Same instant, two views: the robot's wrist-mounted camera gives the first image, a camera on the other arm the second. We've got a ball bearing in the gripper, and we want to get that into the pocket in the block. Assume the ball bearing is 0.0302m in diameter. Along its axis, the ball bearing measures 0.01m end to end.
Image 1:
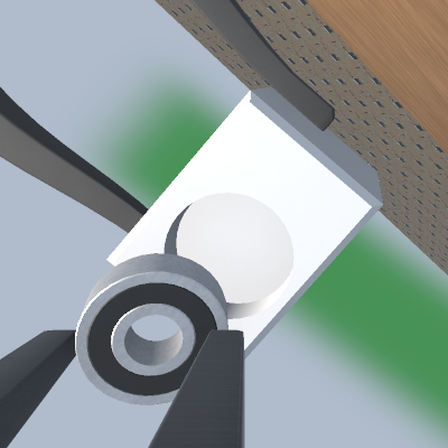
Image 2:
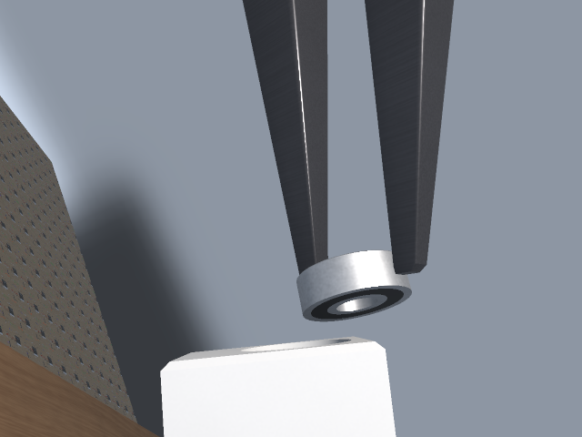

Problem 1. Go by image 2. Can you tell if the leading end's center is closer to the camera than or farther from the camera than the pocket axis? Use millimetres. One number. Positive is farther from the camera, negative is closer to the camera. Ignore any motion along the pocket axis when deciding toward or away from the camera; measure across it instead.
-1.9
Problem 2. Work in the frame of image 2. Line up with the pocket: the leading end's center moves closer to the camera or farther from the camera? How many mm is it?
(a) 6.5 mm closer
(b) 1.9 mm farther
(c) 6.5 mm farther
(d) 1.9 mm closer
b
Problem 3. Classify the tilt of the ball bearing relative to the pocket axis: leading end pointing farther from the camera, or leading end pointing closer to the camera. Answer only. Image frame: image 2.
closer
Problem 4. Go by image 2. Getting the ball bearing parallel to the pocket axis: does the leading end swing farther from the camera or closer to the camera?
farther
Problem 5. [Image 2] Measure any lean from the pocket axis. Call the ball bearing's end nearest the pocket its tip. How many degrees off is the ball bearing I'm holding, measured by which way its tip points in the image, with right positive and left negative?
6°
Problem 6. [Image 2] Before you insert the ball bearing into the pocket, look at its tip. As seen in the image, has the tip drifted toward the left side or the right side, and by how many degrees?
The right side, 6 degrees
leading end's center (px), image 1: (157, 317)
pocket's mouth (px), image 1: (228, 256)
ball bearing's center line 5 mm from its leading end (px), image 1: (155, 328)
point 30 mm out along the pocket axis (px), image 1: (194, 305)
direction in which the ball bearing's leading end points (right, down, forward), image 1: [-0.24, -0.22, 0.95]
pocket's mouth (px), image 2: (295, 345)
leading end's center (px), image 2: (357, 304)
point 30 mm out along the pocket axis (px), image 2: (285, 236)
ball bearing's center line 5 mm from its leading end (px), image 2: (353, 287)
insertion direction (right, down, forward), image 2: [0.09, 0.98, -0.17]
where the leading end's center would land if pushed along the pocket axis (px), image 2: (361, 339)
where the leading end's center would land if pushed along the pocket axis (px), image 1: (170, 301)
